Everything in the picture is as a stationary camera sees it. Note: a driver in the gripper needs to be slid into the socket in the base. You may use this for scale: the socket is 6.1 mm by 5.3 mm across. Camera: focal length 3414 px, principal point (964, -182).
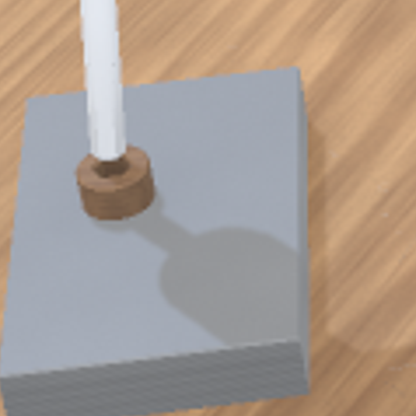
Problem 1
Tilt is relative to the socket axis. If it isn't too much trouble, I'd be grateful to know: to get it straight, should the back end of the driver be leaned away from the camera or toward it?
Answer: Toward
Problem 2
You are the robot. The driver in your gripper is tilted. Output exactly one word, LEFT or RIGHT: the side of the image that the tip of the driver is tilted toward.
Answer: LEFT
